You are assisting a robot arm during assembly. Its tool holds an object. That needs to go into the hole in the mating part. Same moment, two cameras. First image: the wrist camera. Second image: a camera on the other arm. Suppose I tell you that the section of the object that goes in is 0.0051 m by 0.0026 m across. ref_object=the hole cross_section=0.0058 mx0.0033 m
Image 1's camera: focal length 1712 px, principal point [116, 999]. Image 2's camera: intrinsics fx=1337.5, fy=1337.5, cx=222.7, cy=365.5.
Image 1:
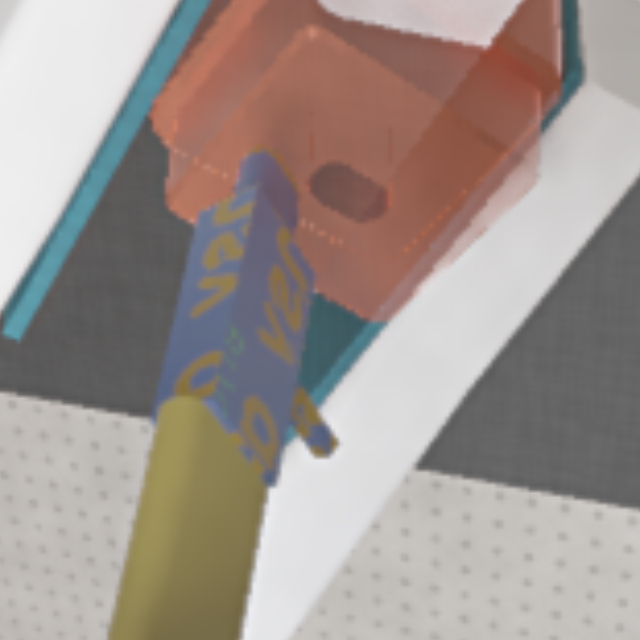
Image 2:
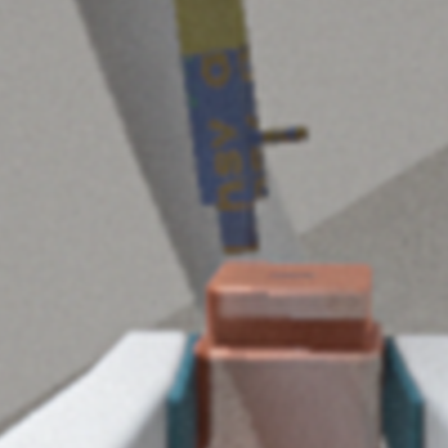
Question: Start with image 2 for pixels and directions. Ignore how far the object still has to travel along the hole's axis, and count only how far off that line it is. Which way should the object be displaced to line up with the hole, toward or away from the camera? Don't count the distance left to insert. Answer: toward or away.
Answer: toward
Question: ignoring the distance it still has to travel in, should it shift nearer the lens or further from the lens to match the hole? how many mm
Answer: nearer the lens, 0.8 mm
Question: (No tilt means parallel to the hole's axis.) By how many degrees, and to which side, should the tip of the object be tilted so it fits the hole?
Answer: 7° to the left
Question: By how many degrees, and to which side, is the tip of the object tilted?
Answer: 7° to the right
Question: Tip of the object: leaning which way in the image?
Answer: Right
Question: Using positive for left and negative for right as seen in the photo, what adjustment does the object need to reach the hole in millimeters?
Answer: -6.1 mm
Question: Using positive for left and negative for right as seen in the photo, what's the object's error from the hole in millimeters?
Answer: +6.1 mm
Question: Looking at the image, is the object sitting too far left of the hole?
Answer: Yes
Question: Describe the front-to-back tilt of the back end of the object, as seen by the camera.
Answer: Leaning away from the camera
